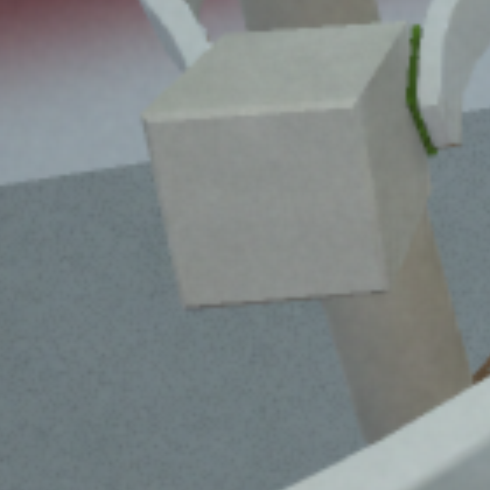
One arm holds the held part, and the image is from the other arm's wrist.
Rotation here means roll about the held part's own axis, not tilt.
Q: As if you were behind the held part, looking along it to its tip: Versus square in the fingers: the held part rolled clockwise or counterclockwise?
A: counterclockwise
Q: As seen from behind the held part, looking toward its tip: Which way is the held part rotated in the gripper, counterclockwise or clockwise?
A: counterclockwise
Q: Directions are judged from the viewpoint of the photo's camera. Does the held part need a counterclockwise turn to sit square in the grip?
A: yes
